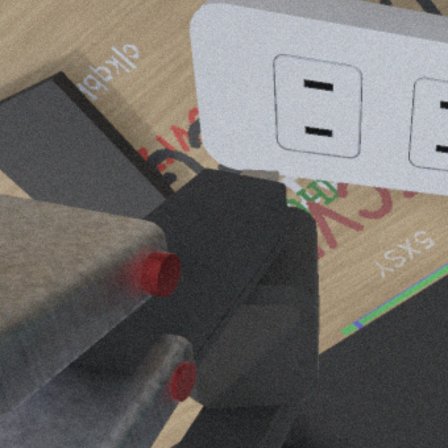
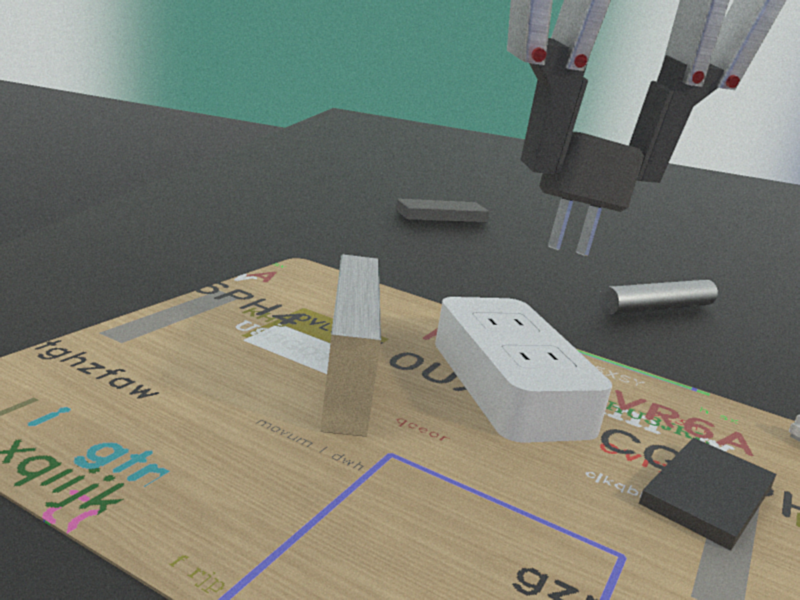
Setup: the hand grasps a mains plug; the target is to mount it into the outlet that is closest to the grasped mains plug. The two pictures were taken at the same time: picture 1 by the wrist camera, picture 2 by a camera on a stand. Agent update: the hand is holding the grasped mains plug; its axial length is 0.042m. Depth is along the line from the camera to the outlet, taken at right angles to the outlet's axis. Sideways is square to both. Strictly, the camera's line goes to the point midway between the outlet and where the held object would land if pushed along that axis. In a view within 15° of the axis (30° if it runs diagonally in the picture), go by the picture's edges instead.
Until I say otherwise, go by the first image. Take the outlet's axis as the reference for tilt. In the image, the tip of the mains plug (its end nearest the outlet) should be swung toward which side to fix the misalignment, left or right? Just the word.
right

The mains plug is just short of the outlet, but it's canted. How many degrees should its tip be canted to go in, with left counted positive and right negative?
-11°

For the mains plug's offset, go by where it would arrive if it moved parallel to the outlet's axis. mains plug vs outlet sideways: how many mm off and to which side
3.0 mm, left

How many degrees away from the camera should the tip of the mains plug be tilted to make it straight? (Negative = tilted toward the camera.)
5°

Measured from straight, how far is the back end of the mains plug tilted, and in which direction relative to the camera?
5°, away from the camera
